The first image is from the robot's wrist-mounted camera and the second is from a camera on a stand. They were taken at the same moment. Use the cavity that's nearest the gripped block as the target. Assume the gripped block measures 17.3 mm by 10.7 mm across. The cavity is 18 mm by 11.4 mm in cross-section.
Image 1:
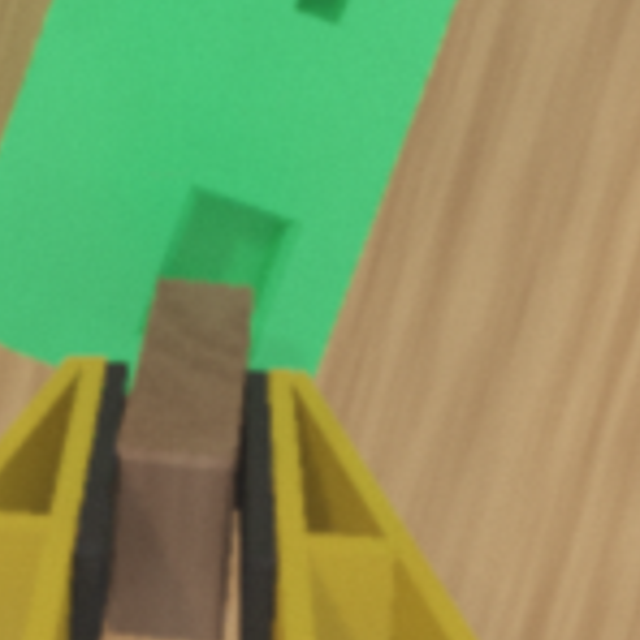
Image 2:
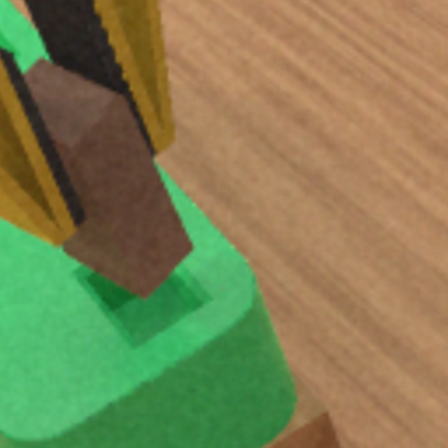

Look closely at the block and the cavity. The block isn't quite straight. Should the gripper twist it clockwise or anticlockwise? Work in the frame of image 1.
clockwise
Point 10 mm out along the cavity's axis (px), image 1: (214, 326)
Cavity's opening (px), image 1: (217, 282)
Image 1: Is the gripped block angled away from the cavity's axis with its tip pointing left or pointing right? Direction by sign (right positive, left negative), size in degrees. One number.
2.5
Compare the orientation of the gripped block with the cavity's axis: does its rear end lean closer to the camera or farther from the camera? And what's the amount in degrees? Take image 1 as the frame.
Closer, 0.7°
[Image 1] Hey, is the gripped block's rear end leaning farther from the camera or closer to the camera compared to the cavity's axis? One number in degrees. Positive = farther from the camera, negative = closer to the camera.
-0.7
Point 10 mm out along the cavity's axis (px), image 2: (122, 241)
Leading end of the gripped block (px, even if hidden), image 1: (201, 354)
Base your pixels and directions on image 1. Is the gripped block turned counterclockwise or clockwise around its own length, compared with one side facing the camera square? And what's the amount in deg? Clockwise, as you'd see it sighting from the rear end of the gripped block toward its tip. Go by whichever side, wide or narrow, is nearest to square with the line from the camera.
Counterclockwise, 5.6°
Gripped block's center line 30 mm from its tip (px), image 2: (61, 114)
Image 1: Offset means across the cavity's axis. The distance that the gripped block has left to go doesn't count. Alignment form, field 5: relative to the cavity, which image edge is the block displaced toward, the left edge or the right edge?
Left edge
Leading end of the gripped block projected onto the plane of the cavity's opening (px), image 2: (150, 300)
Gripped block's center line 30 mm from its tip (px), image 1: (173, 527)
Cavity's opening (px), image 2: (140, 285)
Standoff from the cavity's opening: 10.1 mm
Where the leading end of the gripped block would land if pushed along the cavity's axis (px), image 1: (205, 308)
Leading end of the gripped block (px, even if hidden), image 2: (131, 254)
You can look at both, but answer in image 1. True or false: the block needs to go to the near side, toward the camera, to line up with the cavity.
True
